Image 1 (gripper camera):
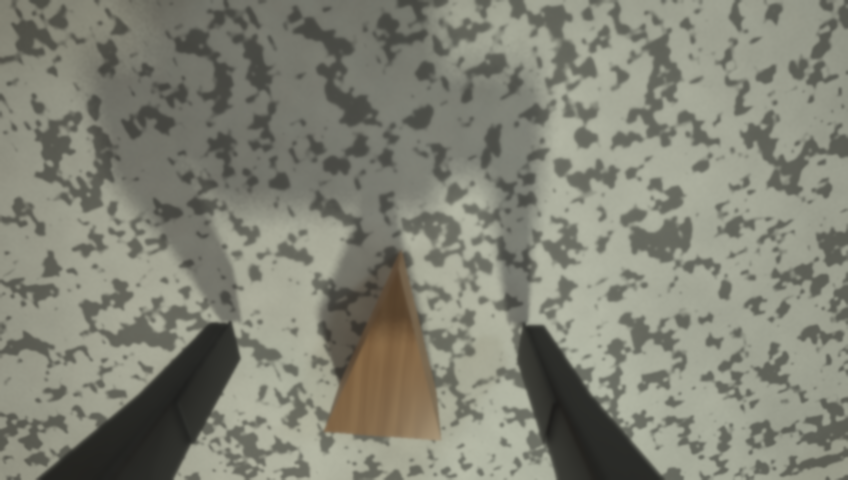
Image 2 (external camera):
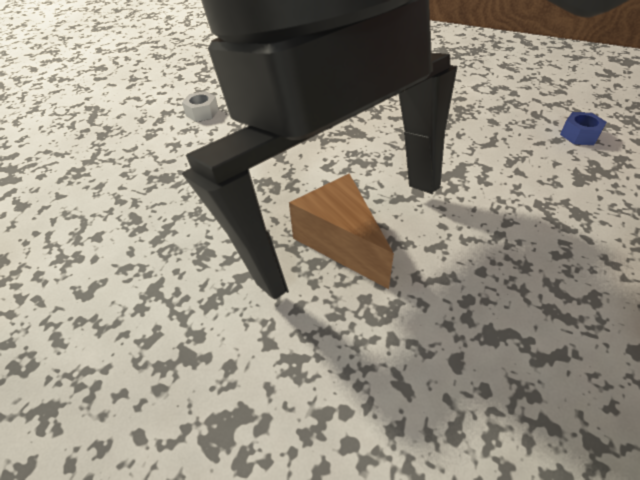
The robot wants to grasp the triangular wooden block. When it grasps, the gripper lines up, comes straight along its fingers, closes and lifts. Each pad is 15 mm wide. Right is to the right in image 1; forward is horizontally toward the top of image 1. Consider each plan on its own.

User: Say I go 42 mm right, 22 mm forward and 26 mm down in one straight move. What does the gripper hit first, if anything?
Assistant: The table

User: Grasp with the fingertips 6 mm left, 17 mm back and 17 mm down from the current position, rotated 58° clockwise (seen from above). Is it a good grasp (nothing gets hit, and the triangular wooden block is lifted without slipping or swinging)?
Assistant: No

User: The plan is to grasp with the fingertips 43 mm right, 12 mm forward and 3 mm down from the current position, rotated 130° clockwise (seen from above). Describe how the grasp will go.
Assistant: A finger hits the triangular wooden block on the way in.

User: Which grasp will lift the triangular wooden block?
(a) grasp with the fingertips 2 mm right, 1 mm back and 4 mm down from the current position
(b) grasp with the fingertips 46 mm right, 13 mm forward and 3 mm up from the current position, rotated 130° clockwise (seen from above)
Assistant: (a)

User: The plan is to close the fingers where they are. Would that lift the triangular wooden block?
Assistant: Yes

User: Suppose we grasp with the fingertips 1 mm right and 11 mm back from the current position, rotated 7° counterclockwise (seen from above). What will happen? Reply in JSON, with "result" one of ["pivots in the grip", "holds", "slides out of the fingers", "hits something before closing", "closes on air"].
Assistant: {"result": "holds"}

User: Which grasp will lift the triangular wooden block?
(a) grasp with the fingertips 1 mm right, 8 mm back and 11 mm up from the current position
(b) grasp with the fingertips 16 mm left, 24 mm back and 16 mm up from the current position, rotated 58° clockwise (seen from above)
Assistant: (a)
